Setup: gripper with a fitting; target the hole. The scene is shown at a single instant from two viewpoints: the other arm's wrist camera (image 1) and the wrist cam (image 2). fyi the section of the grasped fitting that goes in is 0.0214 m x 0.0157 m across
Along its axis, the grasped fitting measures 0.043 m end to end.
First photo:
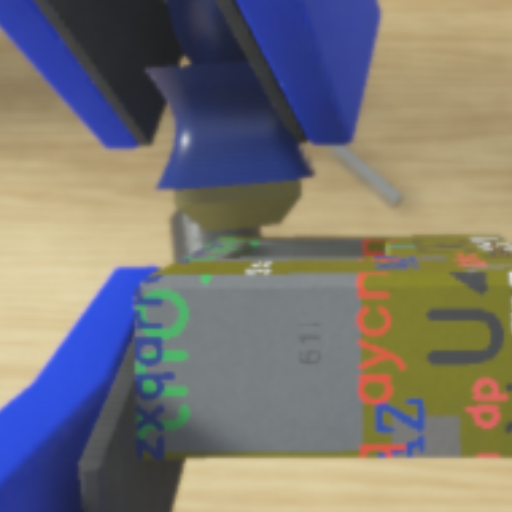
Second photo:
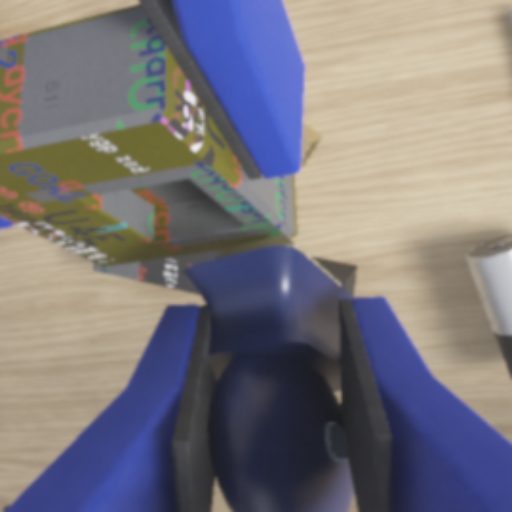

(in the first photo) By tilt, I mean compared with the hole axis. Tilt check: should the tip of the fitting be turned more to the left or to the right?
left
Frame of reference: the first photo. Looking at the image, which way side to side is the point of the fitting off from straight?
Right
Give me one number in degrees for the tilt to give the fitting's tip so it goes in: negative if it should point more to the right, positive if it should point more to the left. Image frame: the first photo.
+4°
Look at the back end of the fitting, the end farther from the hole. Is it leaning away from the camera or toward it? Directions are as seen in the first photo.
Toward it
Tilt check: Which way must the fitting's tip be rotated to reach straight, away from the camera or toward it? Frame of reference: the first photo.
The tip must be rotated 4° toward the camera.
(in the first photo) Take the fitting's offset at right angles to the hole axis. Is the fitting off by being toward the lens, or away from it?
Away from the lens, 20.4 mm.
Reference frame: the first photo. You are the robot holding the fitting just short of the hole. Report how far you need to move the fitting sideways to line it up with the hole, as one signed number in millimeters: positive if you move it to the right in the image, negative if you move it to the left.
+8.4 mm
